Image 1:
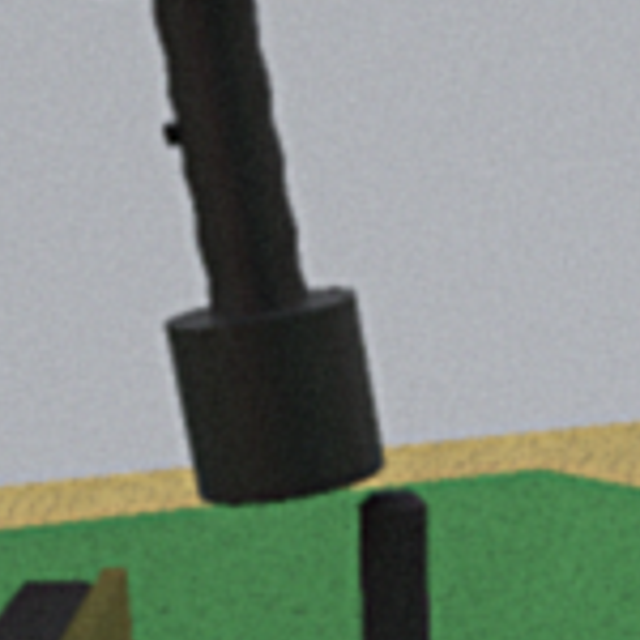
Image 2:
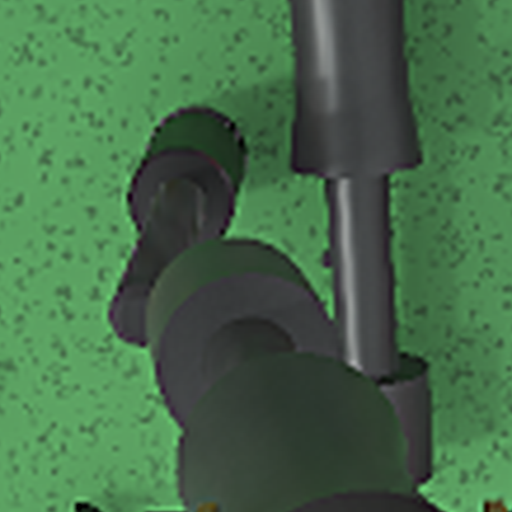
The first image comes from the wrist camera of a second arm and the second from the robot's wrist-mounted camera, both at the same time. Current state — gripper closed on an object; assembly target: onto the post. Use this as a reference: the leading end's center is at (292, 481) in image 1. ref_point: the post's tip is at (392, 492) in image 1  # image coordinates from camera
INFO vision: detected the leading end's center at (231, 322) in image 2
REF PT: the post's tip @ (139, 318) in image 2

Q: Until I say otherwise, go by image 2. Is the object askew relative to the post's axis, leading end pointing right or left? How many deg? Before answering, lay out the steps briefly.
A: Leading end at (231, 322)
50 mm back along its center line: (297, 478)
If it were straight, that would be at (198, 494)
The difference has a component of 91.2 px right
At about 12.63 px/mm, that's 91.2 / 12.63 = 7.2 mm
Its rear end leans asin(7.2 / 50) = 8° that way, so its leading end points left
Final answer: left, 8°
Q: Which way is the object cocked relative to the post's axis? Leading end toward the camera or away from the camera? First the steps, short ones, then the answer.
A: Leading end at (231, 322)
50 mm back along its center line: (297, 478)
If it were straight, that would be at (198, 494)
The difference has a component of 38.7 px toward the camera
At about 11.83 px/mm, that's 38.7 / 11.83 = 3.3 mm
Its rear end leans asin(3.3 / 50) = 4° that way, so its leading end points away from the camera
Final answer: away
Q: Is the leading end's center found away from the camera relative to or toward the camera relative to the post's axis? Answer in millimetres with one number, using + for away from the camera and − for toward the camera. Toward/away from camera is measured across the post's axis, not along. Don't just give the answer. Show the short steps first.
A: Image 2: leading end at (231, 322), post at (139, 318)
Image 1: leading end at (292, 481), post at (392, 492)
Let g be the gap along the axis, d the offset away from image 2's camera, and s the offset to the right in image 2
s ≈ 9.2 mm
In image 2 it looks -2.9 mm out along the axis: 0.29 g + 0.96 d - 0.07 s = -2.9
In image 1 it looks 1.1 mm out along the axis: 0.99 g + 0.15 d + 0.01 s = 1.1
Solving: g = 1.4 mm, d = -2.8 mm
Final answer: -2.8
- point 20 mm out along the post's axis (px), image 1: (387, 280)
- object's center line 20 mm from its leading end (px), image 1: (253, 271)
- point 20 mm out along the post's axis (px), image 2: (119, 376)
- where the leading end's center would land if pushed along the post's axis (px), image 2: (232, 318)
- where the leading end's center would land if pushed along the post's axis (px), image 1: (293, 497)
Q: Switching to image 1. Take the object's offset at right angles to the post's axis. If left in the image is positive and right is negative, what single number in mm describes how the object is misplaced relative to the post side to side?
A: +9.3 mm
